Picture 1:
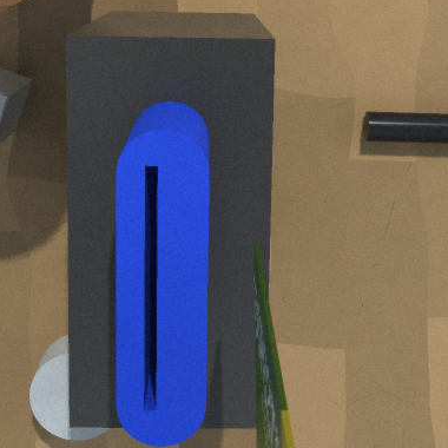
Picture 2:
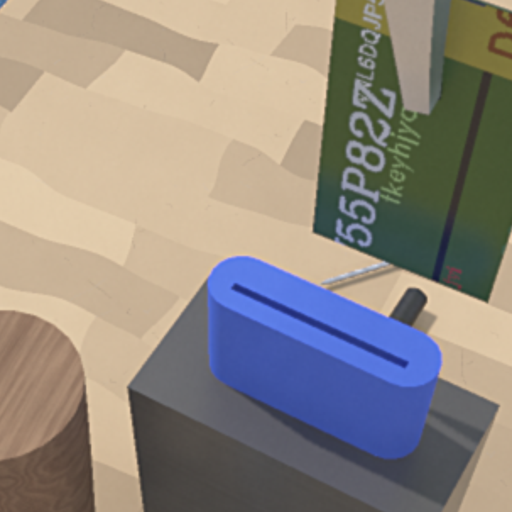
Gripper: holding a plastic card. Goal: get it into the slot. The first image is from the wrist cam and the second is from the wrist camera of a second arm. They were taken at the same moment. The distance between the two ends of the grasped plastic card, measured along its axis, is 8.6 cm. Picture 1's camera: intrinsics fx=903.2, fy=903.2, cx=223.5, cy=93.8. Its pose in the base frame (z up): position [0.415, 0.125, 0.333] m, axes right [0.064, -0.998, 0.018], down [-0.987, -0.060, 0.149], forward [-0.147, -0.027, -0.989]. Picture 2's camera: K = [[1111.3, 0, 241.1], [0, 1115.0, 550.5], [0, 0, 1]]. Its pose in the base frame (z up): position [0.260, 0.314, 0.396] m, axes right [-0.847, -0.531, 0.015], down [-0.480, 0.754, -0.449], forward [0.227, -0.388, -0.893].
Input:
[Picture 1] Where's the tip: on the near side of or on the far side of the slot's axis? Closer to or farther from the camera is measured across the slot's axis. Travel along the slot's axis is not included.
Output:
far side
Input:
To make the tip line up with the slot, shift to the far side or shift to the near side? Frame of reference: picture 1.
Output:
near side
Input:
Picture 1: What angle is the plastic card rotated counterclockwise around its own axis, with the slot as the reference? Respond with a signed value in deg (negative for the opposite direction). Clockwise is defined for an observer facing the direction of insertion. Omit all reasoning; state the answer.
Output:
2
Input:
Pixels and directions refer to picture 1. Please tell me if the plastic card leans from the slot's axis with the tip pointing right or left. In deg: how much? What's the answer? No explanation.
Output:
0°
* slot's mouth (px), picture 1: (150, 291)
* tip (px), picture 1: (257, 365)
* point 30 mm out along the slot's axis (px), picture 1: (140, 350)
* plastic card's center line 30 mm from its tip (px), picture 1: (266, 439)
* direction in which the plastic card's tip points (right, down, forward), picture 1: [-0.02, -0.15, 0.99]
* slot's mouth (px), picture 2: (318, 324)
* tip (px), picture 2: (399, 266)
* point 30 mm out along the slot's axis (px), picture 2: (327, 251)
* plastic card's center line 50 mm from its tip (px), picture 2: (428, 126)
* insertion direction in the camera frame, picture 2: [-0.02, 0.45, 0.89]
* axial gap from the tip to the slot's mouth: 9 mm
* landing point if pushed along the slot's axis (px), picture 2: (394, 286)
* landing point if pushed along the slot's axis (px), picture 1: (255, 347)
